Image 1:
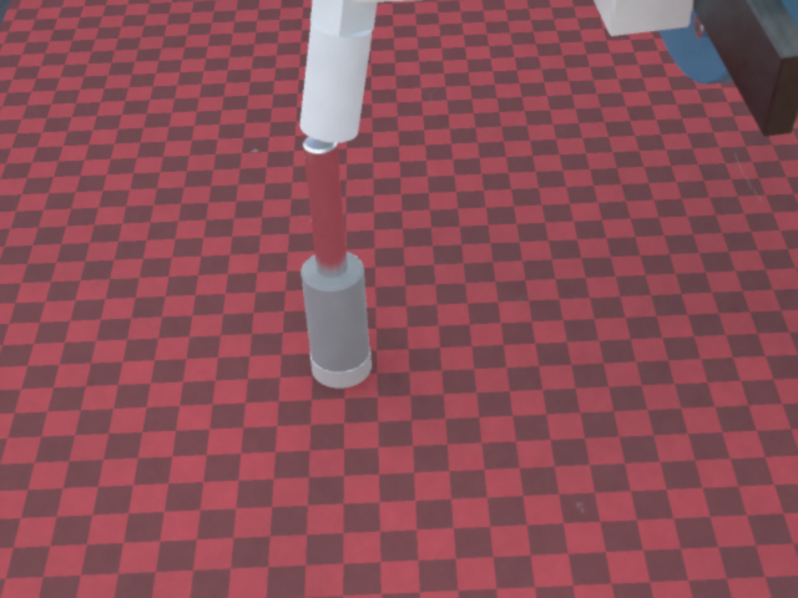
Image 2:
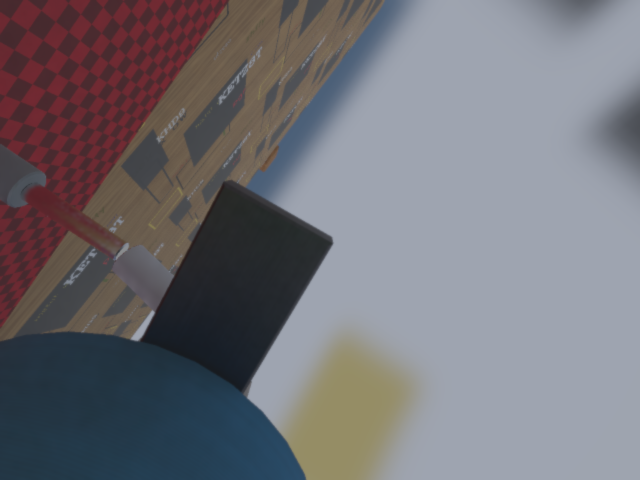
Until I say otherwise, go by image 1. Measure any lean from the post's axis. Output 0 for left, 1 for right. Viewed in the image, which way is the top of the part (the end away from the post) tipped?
1
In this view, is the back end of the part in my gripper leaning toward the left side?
No
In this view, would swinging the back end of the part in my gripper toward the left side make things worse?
No
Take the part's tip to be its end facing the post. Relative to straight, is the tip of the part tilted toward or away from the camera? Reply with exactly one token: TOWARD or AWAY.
TOWARD
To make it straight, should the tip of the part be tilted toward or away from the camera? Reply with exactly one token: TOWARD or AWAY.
AWAY
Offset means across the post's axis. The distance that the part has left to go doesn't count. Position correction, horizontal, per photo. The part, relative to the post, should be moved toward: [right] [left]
Left
